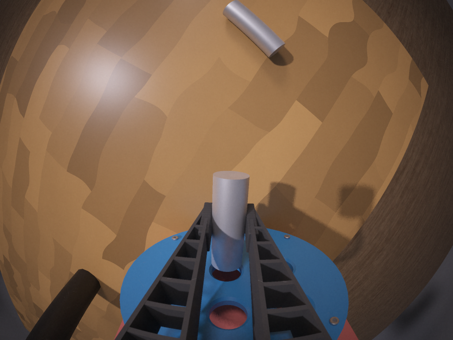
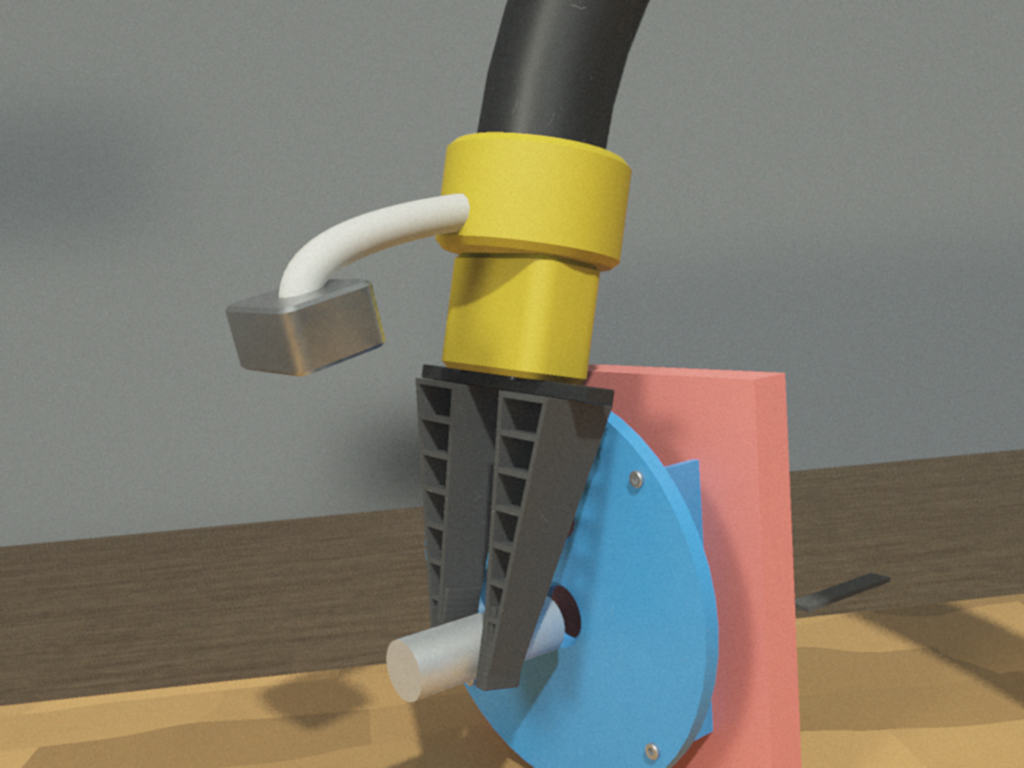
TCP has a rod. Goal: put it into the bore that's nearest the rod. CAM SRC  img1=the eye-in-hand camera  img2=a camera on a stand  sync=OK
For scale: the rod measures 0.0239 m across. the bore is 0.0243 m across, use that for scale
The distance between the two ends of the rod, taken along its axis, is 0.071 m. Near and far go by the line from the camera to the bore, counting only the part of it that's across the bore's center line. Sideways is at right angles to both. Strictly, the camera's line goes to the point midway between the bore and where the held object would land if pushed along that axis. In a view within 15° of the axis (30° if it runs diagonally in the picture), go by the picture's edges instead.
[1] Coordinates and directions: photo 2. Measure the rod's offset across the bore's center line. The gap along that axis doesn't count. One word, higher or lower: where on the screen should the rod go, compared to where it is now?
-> higher
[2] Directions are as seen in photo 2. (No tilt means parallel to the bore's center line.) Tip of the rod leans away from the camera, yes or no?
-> No
